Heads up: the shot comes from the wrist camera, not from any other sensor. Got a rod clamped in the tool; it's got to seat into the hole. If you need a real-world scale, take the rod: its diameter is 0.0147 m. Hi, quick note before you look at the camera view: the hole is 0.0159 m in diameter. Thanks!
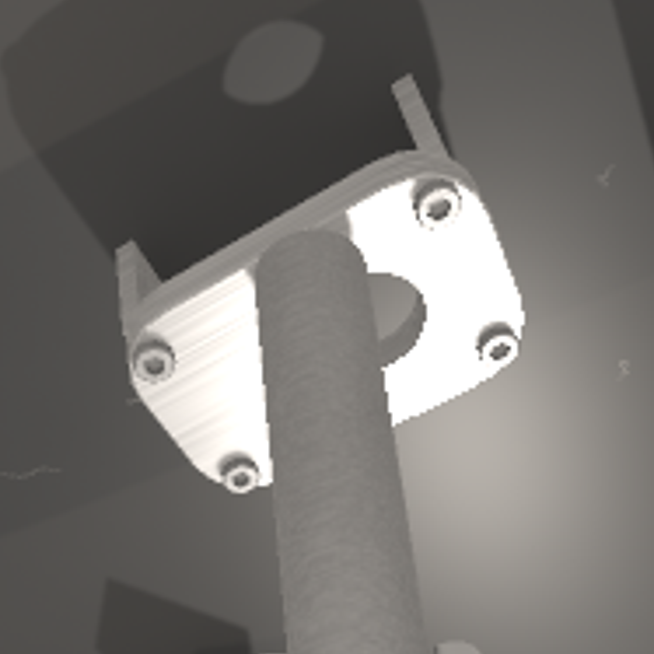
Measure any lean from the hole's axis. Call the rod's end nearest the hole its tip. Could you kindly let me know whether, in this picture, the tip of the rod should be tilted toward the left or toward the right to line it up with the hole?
The tip should be tilted toward the left.
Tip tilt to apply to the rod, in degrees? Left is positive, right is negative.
+6°
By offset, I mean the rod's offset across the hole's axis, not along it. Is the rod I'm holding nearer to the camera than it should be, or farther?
It's nearer than it should be.
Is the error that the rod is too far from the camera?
No
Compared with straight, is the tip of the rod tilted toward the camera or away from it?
The tip is tilted 8° toward the camera.
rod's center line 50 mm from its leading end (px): [351, 603]
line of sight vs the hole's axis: 36°
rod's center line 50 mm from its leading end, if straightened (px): [385, 554]
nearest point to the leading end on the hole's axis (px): [374, 336]
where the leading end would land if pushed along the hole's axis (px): [307, 265]
